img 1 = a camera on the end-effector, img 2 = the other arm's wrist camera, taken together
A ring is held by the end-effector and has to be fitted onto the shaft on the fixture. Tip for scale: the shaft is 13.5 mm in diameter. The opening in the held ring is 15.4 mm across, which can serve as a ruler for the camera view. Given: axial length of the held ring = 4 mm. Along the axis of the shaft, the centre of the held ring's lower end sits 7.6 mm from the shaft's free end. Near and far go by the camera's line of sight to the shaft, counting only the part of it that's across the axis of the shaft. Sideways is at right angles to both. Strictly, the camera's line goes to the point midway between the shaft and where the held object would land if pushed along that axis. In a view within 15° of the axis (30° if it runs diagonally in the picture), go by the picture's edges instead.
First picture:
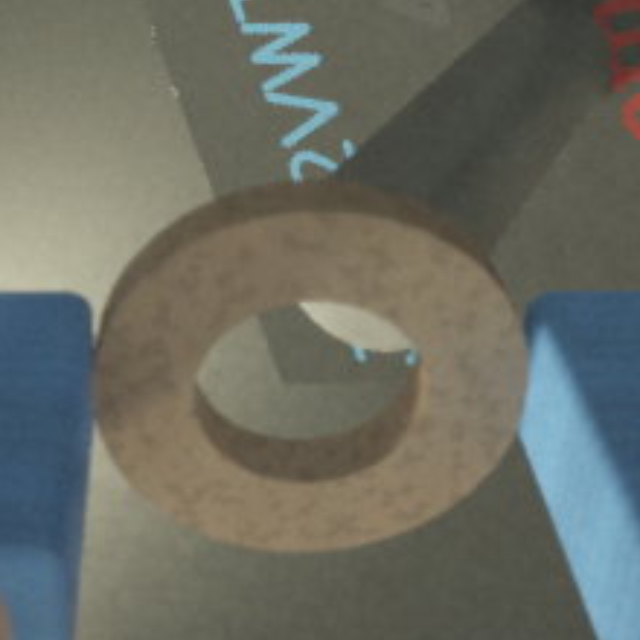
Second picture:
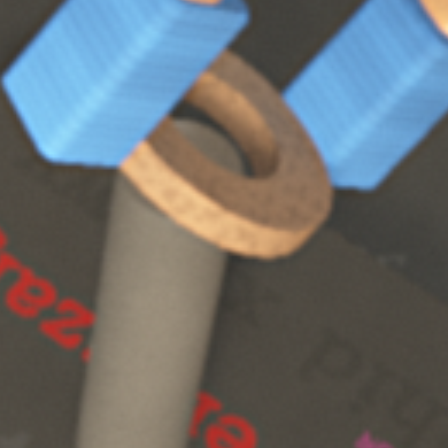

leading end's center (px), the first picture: x=303, y=355
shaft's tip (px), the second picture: x=180, y=168
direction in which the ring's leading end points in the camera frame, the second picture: [-0.56, 0.71, 0.43]
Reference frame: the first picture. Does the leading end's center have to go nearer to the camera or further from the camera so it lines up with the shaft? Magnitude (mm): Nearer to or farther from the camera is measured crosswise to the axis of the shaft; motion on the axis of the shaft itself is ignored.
3 mm nearer
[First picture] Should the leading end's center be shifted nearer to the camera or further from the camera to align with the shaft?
nearer
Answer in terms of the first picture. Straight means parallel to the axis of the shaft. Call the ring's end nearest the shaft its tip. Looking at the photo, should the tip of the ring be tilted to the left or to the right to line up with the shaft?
To the right.
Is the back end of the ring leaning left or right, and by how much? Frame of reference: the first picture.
Right, 29°
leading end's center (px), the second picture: x=196, y=148
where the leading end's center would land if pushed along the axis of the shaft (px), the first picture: x=347, y=304
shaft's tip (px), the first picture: x=363, y=268
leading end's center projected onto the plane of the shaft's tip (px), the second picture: x=188, y=194
